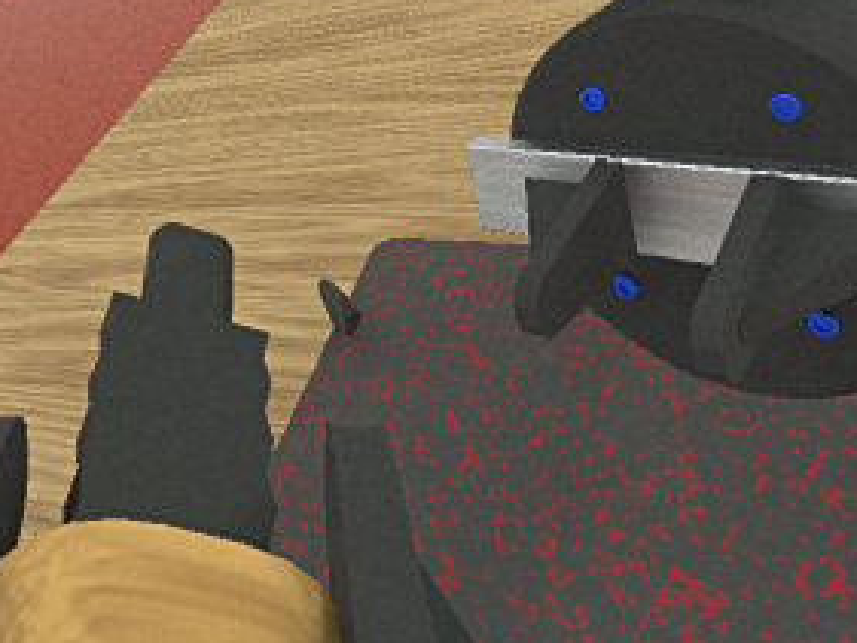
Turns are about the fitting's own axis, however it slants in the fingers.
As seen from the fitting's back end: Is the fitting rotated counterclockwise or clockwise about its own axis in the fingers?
clockwise

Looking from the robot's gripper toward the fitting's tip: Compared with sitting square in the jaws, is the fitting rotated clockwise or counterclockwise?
clockwise

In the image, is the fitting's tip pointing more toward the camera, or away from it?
away

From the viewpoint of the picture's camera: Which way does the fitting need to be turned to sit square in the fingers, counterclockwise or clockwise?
counterclockwise

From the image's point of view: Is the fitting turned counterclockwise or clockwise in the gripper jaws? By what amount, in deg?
clockwise, 19°
